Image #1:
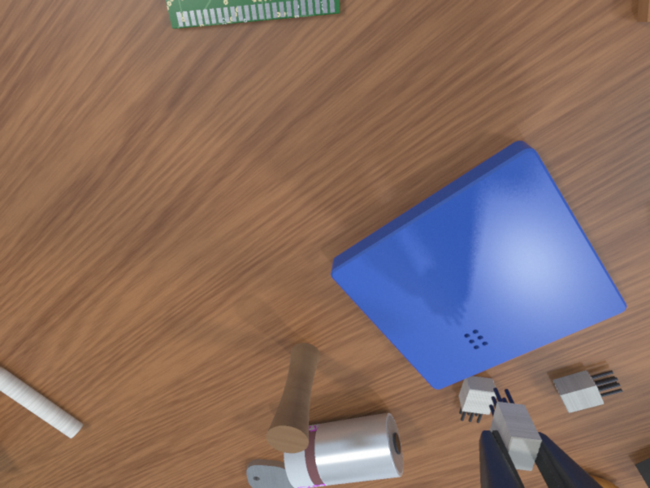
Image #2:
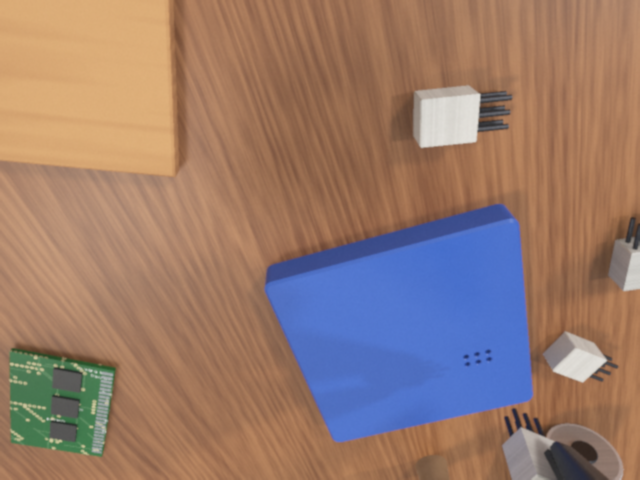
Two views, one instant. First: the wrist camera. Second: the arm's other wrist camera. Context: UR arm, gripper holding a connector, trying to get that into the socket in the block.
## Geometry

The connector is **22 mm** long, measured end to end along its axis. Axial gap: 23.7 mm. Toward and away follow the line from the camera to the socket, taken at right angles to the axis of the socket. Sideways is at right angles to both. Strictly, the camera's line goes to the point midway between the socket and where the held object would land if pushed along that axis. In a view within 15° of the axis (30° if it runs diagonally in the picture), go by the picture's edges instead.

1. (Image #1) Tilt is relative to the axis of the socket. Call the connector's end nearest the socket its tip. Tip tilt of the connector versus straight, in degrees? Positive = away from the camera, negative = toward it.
+7°
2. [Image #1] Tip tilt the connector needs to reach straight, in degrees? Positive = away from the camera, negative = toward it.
-7°
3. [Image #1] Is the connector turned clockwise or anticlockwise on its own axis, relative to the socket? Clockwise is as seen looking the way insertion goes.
clockwise
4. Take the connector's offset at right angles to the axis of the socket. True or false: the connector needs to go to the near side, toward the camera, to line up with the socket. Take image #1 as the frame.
True
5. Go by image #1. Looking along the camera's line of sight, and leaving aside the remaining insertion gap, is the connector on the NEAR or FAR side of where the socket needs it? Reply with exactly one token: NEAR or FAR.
FAR
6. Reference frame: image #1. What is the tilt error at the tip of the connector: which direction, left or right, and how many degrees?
Left, 3°
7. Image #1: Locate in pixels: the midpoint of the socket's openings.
(475, 339)
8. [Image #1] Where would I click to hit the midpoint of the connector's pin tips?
(498, 398)
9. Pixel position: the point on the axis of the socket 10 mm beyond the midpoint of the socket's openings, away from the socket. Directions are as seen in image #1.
(482, 359)
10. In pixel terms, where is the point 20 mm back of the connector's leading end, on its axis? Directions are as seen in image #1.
(519, 449)
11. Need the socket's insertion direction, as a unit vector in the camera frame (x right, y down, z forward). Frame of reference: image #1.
[0.11, -0.48, 0.87]
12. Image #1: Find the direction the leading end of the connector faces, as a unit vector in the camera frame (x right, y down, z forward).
[0.11, -0.36, 0.93]
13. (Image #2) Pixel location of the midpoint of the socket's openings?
(477, 358)
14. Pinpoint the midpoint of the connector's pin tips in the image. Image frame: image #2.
(521, 418)
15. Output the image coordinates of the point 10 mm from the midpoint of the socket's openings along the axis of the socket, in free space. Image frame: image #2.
(488, 382)
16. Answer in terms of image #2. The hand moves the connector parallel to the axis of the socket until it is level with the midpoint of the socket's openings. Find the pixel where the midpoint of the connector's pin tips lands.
(491, 355)
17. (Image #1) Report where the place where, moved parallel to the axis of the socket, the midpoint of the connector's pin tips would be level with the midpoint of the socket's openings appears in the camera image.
(481, 346)
